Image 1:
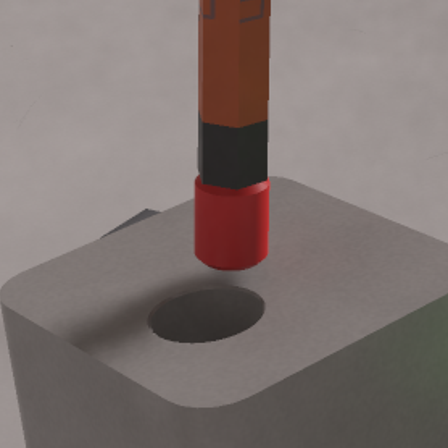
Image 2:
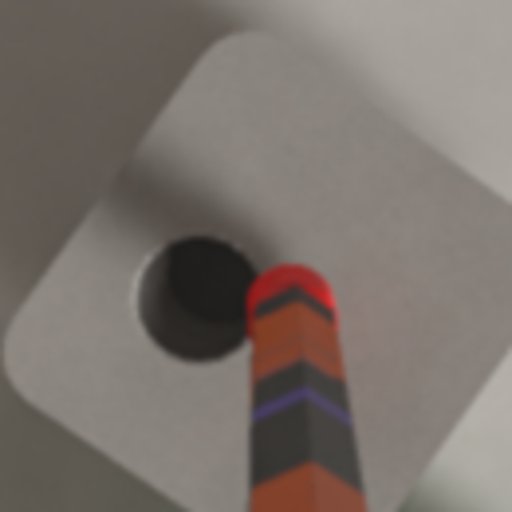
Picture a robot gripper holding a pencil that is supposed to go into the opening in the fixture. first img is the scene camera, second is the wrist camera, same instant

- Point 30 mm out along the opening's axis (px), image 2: [176, 327]
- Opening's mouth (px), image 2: [199, 299]
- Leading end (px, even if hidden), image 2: [291, 303]
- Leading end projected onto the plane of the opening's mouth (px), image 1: [233, 274]
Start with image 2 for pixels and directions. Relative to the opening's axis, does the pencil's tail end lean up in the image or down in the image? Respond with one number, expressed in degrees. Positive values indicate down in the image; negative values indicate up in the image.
7
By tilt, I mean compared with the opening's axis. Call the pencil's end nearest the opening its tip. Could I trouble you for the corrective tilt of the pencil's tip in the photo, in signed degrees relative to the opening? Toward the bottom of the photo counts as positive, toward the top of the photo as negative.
+7°
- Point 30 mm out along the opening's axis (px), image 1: [178, 106]
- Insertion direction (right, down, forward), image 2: [-0.09, -0.02, 1.00]
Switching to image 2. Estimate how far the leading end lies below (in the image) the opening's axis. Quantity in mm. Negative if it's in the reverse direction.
0.4
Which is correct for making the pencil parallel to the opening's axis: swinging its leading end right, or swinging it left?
Right
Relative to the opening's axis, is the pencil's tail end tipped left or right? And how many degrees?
Right, 2°
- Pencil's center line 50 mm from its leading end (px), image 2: [299, 422]
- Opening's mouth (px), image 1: [206, 313]
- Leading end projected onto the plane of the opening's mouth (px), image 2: [291, 301]
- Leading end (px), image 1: [231, 257]
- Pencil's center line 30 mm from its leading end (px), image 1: [233, 54]
